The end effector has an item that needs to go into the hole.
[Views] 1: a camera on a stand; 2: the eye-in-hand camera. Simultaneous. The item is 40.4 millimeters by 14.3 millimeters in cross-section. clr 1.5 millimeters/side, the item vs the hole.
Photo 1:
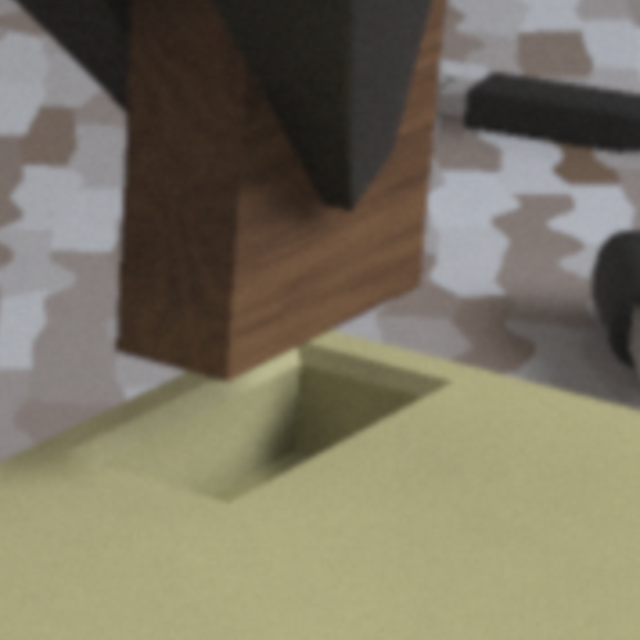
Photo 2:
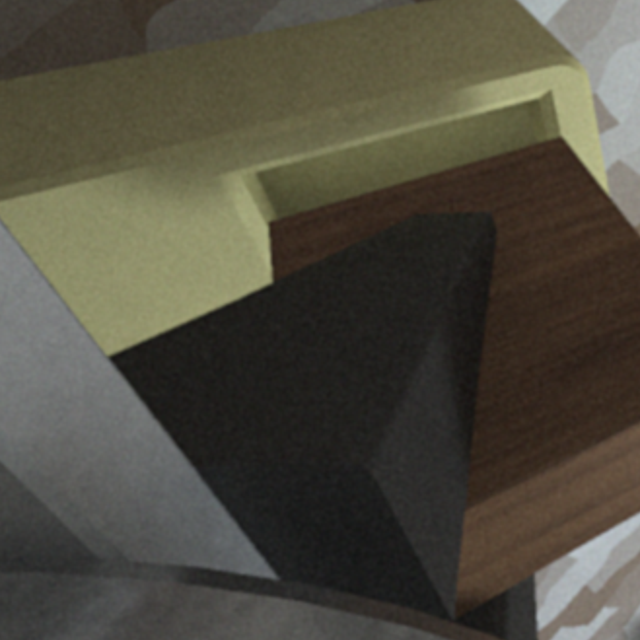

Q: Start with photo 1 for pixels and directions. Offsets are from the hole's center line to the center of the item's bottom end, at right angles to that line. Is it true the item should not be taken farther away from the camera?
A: Yes
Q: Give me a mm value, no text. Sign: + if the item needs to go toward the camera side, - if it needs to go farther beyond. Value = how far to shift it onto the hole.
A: 1
